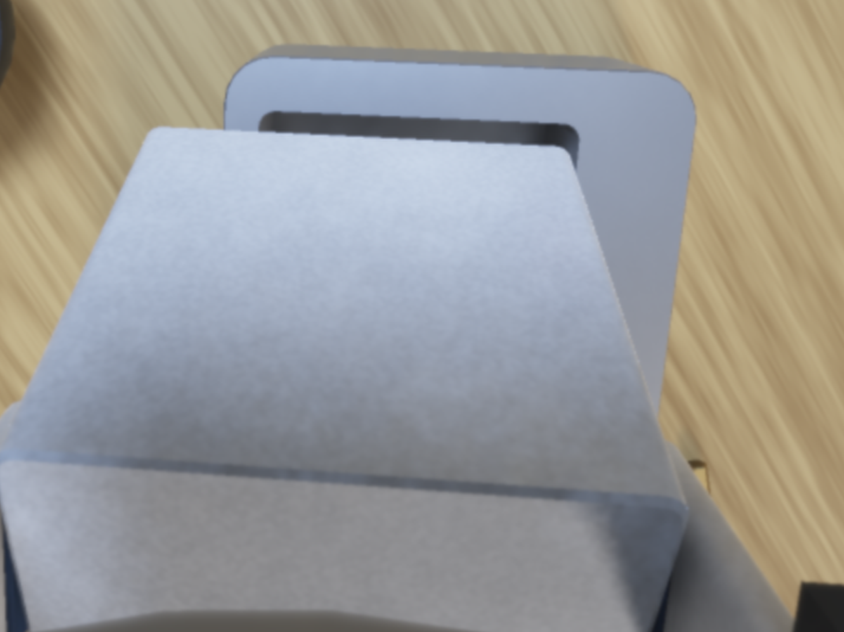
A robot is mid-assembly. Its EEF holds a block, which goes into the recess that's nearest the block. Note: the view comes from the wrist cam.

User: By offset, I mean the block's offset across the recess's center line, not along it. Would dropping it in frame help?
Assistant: Yes

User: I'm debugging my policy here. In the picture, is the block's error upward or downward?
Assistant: Upward

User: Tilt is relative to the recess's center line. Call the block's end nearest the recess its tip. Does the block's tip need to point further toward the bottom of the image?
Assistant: Yes

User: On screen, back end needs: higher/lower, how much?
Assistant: Higher, 18°

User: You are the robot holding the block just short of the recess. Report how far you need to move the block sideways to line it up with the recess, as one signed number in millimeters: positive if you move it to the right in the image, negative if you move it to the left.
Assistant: +11.3 mm
